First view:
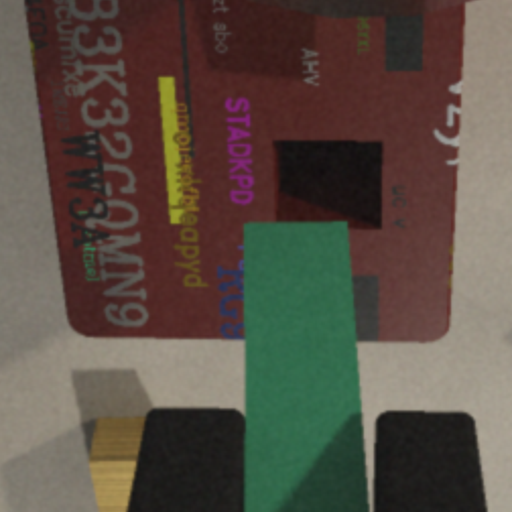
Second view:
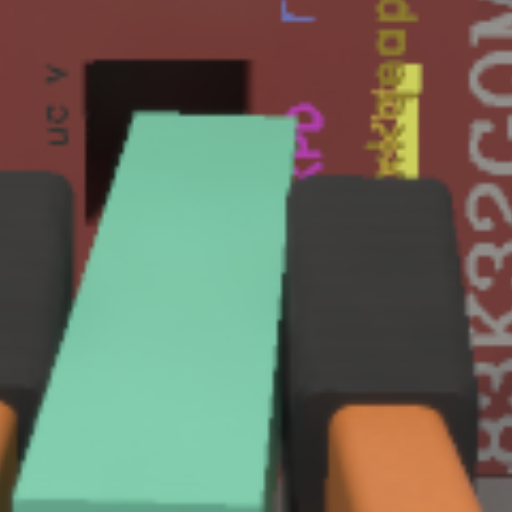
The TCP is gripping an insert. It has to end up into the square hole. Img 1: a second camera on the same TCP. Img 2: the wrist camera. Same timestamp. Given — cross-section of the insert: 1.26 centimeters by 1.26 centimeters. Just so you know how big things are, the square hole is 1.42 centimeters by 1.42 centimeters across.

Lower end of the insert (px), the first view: [295, 263]
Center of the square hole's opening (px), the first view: [327, 185]
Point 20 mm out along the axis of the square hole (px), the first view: [322, 281]
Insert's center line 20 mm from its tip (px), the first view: [299, 367]
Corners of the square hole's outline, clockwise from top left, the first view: [272, 139], [382, 141], [381, 229], [275, 228]
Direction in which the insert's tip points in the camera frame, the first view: [-0.04, -0.65, 0.76]
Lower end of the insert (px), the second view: [214, 192]
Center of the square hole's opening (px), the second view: [168, 142]
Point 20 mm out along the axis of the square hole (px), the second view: [171, 198]
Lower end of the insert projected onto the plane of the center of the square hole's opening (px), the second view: [209, 146]
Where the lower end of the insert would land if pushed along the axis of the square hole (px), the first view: [301, 183]

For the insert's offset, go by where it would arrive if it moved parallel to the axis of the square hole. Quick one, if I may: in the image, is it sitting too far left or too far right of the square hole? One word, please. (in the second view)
right

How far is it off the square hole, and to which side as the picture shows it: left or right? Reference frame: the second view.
3 mm to the right

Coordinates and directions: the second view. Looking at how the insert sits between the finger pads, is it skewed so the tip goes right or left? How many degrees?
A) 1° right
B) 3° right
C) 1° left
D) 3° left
B

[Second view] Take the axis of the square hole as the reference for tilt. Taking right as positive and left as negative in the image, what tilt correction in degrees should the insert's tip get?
-4°

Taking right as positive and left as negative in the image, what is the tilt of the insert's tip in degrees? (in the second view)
4°

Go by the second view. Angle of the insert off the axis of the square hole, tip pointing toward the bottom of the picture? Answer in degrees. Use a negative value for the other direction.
-1

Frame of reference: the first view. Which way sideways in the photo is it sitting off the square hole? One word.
left

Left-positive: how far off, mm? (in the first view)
3 mm
